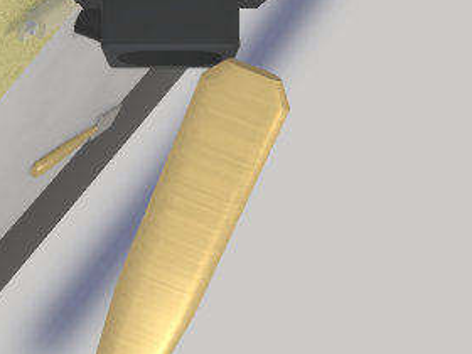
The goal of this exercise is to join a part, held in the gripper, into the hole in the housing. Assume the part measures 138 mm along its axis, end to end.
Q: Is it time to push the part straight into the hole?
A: Not yet. Tilt the part's back end 22° right and 27° towards the camera, pivoting on its leading end. Shift the part 1.49 cm left and 0.64 cm away from the camera. Then slide it straight in.
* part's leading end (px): [255, 69]
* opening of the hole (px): [170, 58]
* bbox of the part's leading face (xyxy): [228, 58, 281, 81]
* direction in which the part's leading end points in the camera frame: [0.35, -0.89, -0.29]
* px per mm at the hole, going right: 5.4
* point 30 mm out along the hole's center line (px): [170, 226]
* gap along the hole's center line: 0.38 cm
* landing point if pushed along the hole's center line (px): [254, 48]
